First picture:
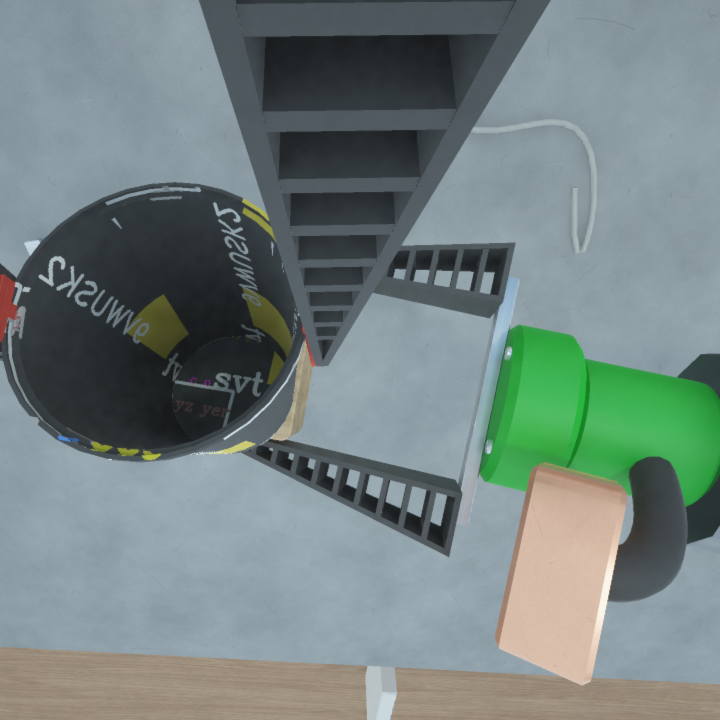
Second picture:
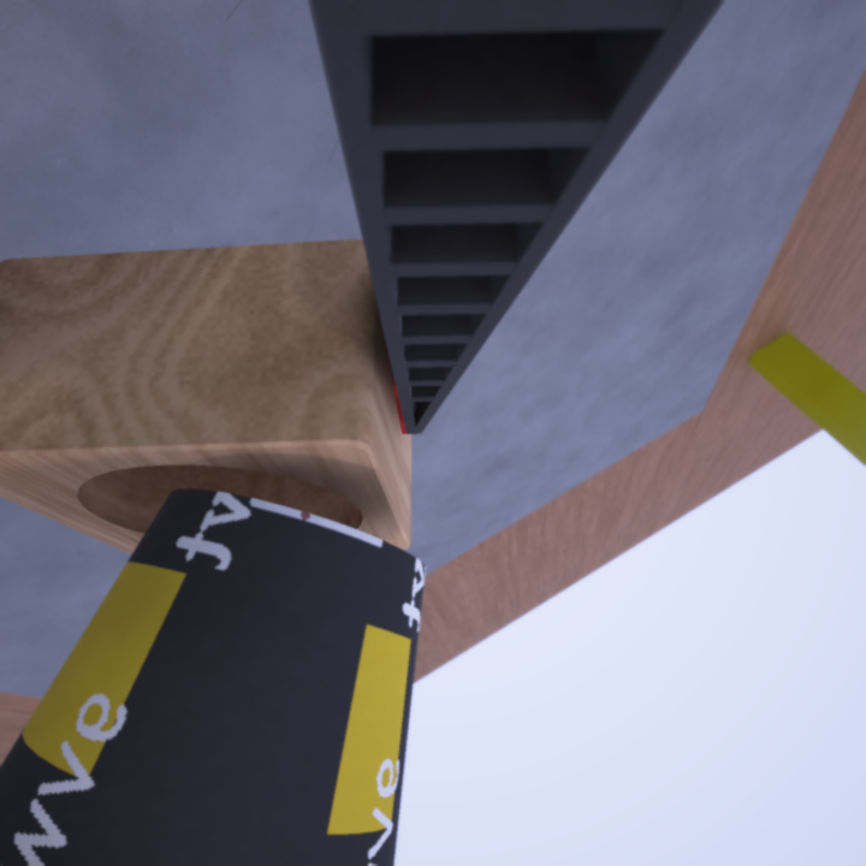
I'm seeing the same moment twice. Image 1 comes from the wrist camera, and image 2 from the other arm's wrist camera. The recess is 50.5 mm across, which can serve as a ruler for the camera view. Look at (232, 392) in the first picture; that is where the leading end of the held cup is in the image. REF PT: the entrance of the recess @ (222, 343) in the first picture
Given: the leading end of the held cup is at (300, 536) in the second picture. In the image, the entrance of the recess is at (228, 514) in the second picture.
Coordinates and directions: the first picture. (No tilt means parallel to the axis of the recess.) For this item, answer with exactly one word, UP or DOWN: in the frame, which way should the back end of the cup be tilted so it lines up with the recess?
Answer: DOWN

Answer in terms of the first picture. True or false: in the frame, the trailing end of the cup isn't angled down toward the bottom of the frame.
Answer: True

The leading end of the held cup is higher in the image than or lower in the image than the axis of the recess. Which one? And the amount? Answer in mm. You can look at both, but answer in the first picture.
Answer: 16 mm lower

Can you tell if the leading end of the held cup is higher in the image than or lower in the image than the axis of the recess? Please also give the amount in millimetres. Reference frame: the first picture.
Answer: 16 mm lower

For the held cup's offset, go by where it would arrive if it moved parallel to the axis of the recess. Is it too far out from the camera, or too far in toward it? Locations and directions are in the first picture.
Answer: Too far in toward the camera, 10 mm.

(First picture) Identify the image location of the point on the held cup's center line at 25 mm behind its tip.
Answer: (213, 370)

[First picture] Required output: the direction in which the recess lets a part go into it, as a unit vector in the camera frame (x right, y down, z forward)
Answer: [0.01, 0.08, 1.00]

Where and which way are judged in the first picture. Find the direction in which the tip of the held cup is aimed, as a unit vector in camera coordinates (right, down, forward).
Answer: [-0.01, 0.32, 0.95]

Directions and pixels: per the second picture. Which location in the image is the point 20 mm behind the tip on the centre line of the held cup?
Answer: (259, 660)

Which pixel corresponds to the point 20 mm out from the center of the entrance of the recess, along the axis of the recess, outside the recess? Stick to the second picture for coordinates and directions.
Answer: (212, 625)

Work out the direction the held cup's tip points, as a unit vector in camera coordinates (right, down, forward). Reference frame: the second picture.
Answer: [0.24, -0.90, 0.37]

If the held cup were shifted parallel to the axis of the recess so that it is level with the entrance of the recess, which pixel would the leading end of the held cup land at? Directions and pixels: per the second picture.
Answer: (304, 497)

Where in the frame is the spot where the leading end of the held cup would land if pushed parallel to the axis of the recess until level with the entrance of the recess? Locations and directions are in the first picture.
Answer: (237, 392)

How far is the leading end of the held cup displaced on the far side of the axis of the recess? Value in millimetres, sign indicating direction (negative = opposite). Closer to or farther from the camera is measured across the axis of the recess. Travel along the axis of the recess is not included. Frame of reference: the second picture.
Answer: -14

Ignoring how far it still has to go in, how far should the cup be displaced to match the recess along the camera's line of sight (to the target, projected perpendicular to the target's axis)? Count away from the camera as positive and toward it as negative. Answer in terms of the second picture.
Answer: +14 mm
